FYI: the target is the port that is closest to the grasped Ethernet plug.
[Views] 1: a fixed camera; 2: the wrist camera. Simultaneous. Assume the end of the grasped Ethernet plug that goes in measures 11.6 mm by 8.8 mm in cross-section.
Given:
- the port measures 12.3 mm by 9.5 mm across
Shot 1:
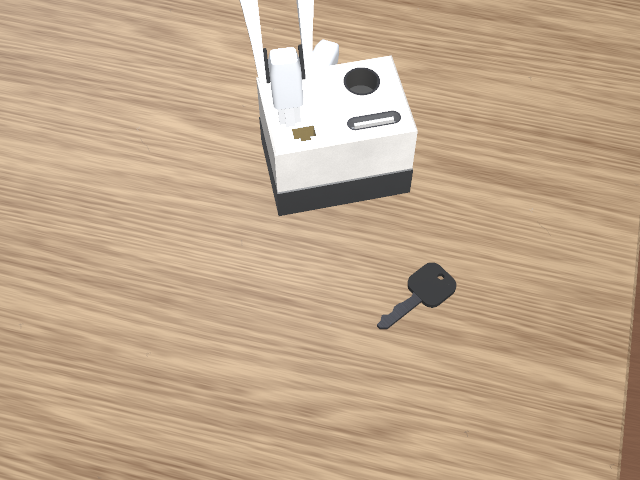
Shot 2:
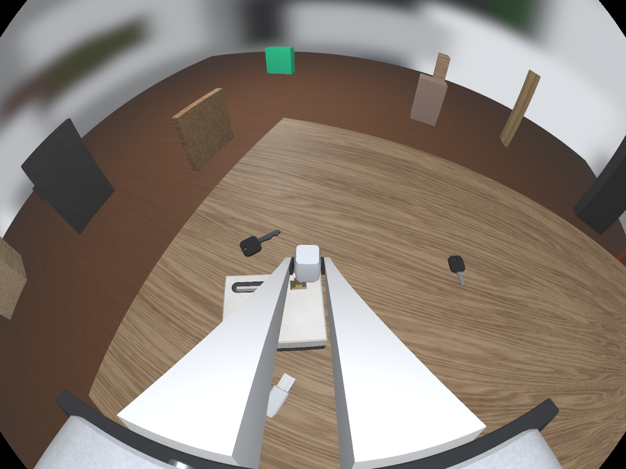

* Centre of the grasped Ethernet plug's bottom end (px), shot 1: (289, 119)
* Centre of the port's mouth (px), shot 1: (303, 132)
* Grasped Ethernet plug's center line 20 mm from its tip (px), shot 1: (287, 92)
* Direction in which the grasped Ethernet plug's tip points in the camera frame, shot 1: [0.04, 0.59, 0.80]
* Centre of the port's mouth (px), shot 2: (298, 284)
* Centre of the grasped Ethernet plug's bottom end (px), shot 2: (307, 278)
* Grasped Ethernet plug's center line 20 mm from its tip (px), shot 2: (307, 269)
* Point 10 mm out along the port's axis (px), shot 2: (297, 279)
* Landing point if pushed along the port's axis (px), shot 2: (307, 284)
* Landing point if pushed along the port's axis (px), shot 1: (290, 134)
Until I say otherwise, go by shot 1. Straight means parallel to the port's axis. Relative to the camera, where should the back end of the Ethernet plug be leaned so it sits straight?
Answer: Toward the camera
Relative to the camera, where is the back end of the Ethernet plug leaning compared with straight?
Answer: Away from the camera
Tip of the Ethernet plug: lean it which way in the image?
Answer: Left
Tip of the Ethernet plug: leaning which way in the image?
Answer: Right
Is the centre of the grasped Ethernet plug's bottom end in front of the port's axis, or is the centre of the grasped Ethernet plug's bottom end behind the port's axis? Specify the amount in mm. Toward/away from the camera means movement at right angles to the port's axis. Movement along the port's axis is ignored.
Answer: In front, 1 mm
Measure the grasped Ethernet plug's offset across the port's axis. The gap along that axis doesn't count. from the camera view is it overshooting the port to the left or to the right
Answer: to the left
